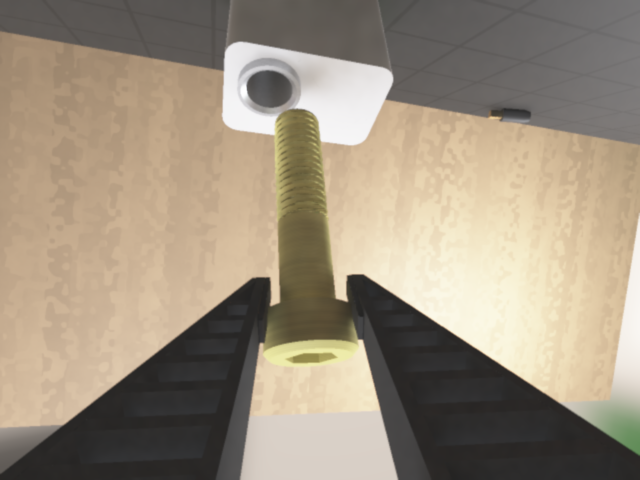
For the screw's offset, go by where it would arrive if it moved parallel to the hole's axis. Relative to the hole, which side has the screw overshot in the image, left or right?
Right
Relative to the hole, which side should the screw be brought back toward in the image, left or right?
Left
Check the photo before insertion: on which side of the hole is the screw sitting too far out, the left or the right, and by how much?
The right, 12 mm
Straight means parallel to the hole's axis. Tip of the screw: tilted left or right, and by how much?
Left by 2°
